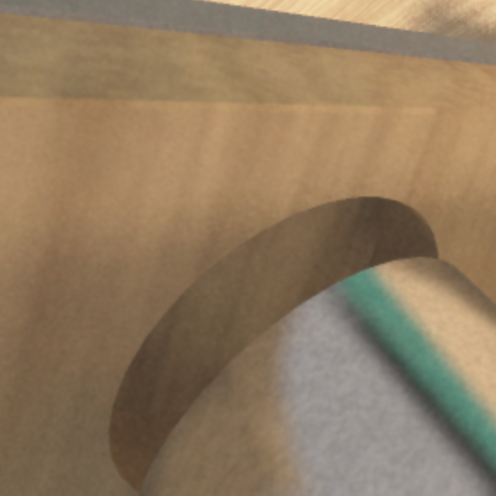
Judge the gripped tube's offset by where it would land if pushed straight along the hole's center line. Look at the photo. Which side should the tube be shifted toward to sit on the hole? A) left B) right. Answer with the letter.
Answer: B
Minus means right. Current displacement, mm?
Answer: 1.5 mm
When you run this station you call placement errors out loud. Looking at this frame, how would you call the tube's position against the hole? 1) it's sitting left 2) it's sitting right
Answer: 1
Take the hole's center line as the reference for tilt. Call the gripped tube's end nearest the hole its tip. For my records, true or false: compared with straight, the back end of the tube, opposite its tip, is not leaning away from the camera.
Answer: False
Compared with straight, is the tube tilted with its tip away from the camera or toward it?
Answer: It's tilted with its tip toward the camera.
